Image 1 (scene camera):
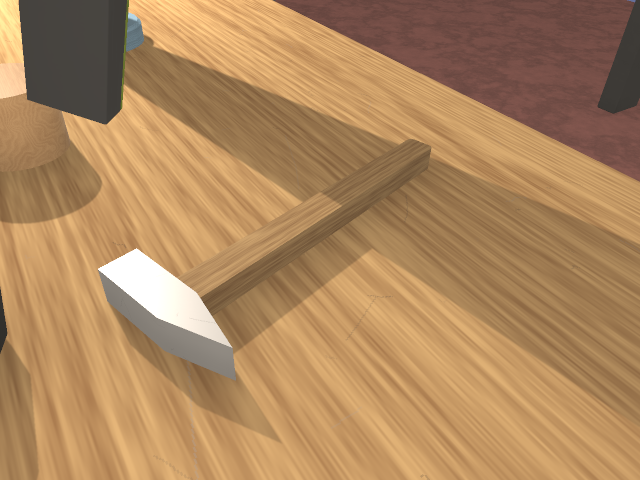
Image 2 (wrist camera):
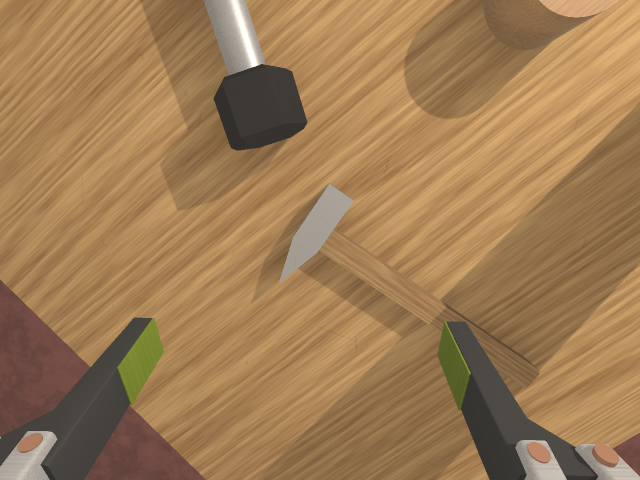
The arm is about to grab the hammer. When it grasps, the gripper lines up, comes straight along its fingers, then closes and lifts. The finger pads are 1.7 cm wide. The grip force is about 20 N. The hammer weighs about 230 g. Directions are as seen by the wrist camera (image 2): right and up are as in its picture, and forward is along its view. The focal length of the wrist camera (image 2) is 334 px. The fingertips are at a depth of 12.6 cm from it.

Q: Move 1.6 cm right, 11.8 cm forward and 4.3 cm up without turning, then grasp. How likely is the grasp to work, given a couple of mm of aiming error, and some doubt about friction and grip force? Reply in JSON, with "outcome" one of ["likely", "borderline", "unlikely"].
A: {"outcome": "borderline"}

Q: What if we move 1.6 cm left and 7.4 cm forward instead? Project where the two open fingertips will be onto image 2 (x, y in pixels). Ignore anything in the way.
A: (191, 300) and (368, 302)

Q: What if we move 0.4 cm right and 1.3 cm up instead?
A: (169, 302) and (451, 305)
